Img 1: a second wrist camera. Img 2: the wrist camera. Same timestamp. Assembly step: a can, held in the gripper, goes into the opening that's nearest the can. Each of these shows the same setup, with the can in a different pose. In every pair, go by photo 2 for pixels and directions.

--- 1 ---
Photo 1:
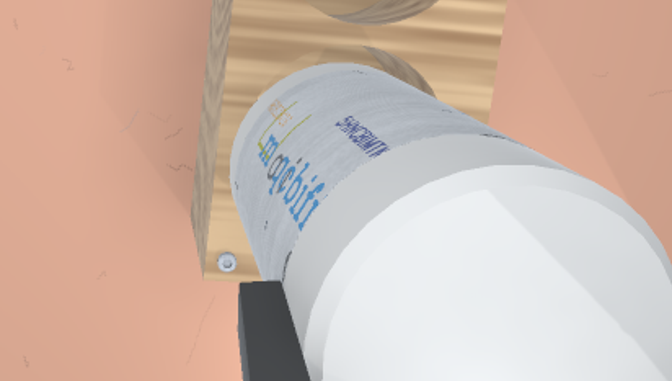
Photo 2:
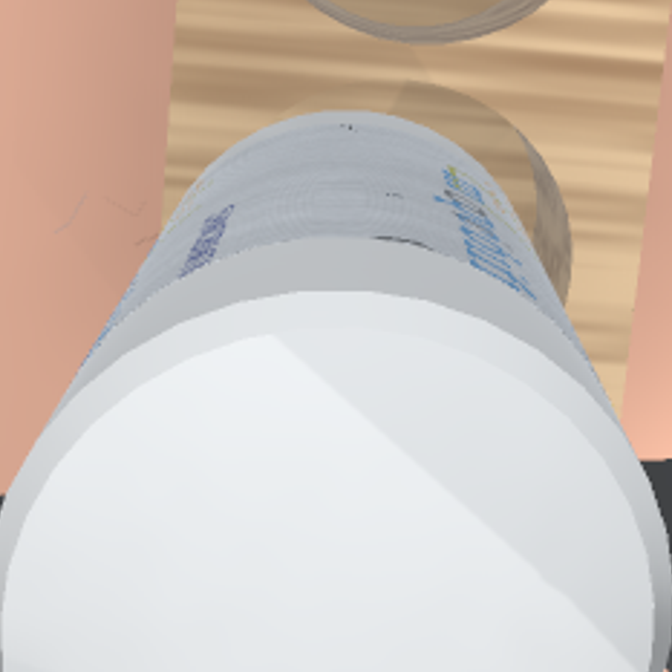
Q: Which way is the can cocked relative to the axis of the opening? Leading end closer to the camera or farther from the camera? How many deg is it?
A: 2 deg closer
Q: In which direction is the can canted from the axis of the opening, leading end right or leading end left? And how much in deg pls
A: 0 deg
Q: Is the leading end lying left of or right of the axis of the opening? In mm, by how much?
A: 6.3 mm left

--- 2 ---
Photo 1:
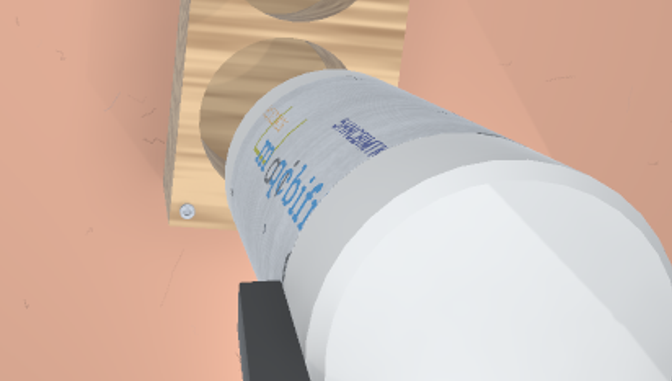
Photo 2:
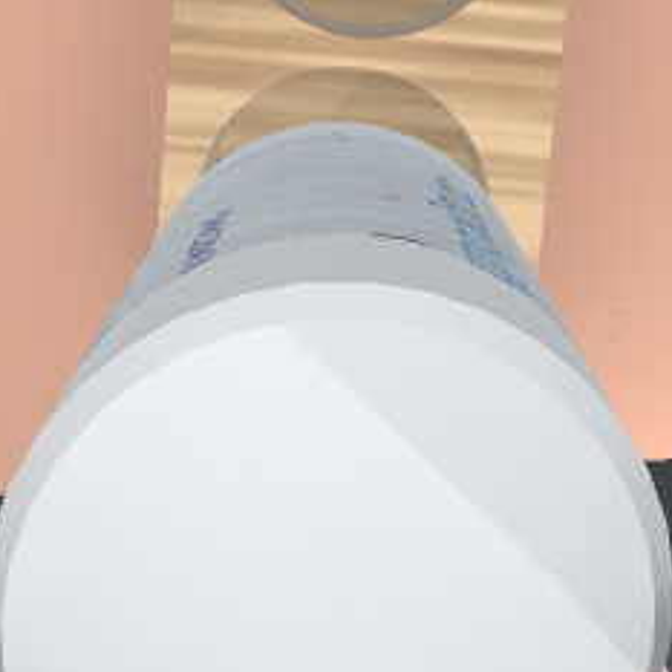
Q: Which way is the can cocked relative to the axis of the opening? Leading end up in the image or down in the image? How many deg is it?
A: 0 deg
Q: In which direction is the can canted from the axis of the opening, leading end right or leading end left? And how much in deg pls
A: 0 deg
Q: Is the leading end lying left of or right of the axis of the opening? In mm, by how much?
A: 0.7 mm left

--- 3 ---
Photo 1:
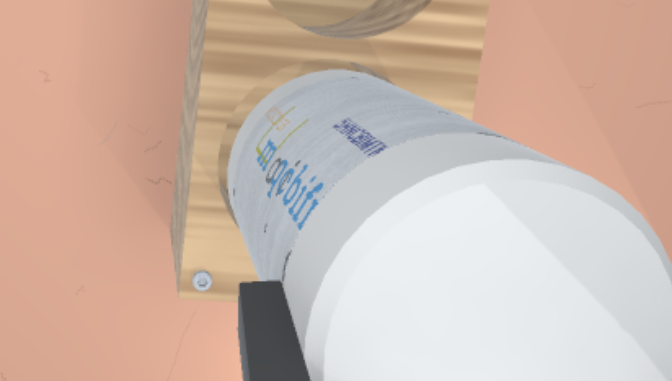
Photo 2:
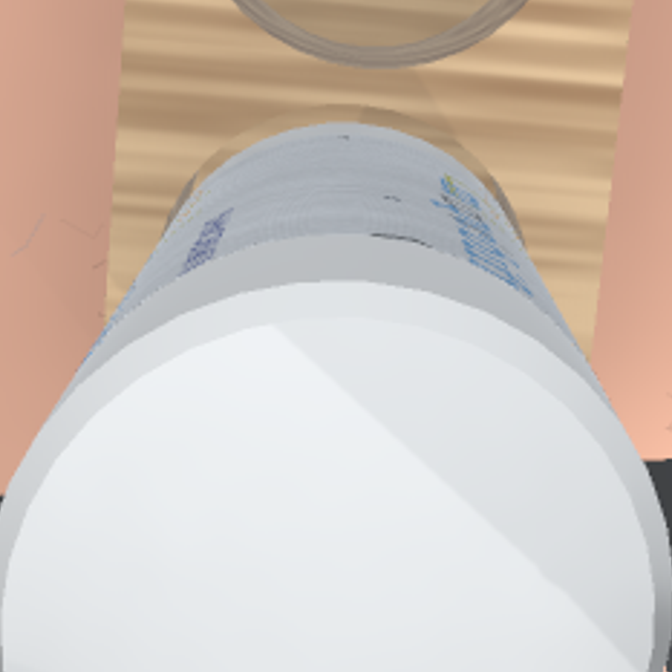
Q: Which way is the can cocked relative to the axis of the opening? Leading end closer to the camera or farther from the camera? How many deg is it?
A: 0 deg
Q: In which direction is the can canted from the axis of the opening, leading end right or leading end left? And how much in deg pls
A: 0 deg
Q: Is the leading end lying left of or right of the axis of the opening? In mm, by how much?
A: 0.1 mm left

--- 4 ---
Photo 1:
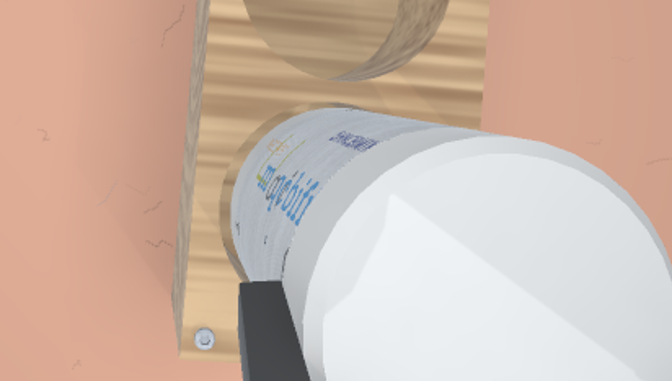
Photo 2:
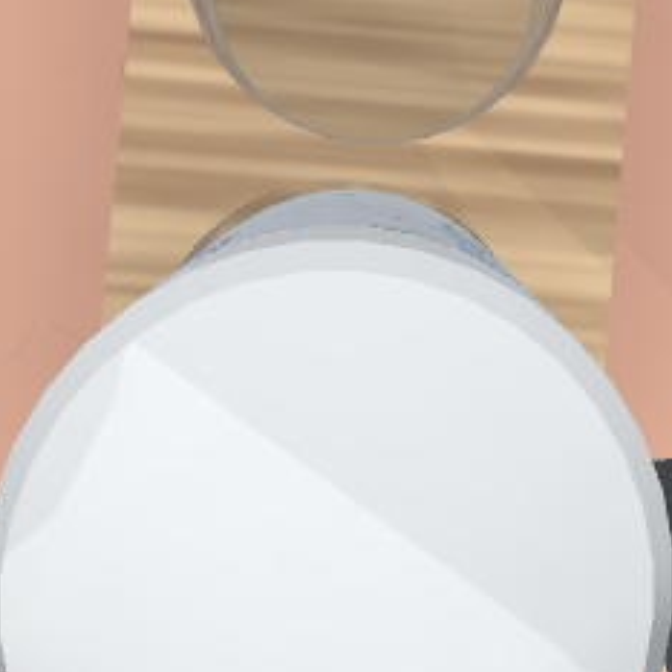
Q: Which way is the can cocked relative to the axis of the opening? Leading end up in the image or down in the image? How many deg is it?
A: 0 deg
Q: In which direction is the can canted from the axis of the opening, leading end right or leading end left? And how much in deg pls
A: 0 deg
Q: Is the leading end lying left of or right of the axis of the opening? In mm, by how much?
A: 1.1 mm right

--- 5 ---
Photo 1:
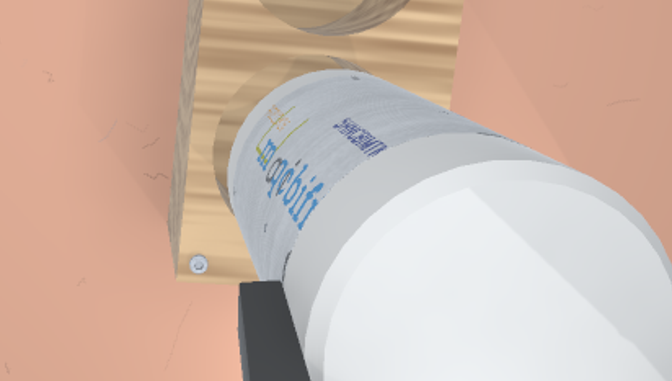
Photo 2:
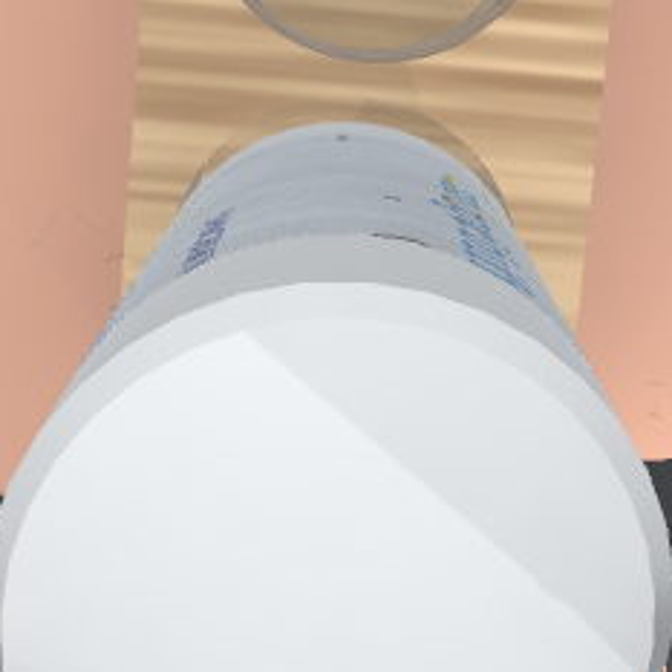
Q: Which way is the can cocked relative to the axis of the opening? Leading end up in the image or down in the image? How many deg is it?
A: 2 deg up
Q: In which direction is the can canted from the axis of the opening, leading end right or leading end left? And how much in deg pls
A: 1 deg right
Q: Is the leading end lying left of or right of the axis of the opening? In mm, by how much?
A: 0.3 mm left

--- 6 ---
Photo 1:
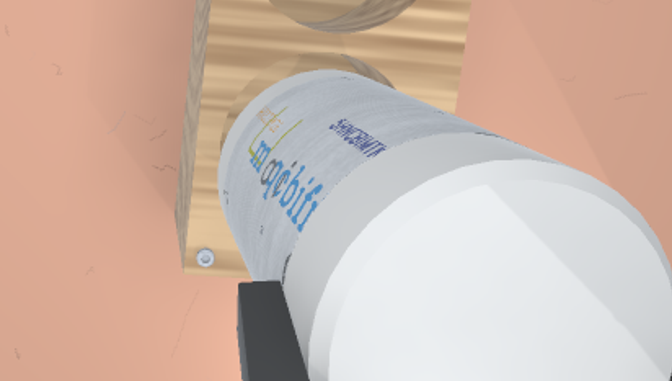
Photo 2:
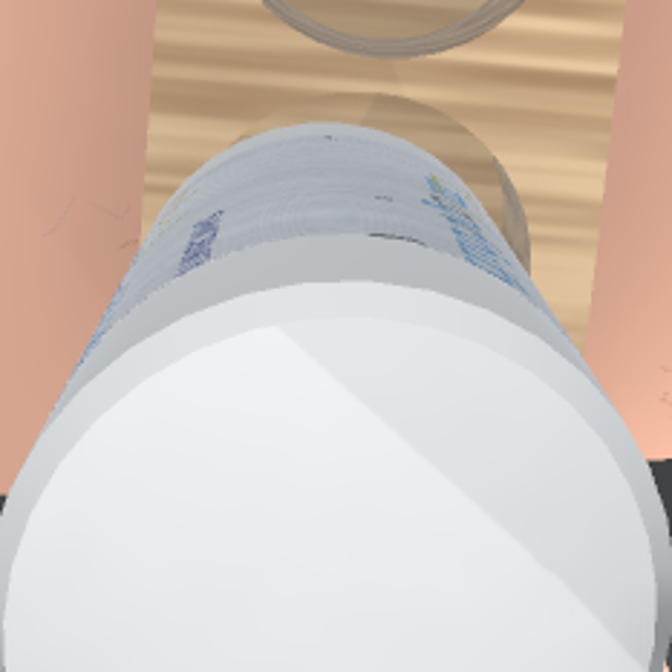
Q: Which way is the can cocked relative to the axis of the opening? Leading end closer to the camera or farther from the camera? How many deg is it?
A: 0 deg
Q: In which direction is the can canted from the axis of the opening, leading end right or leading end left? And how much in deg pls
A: 2 deg left
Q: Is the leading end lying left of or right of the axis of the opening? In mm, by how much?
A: 4.7 mm left
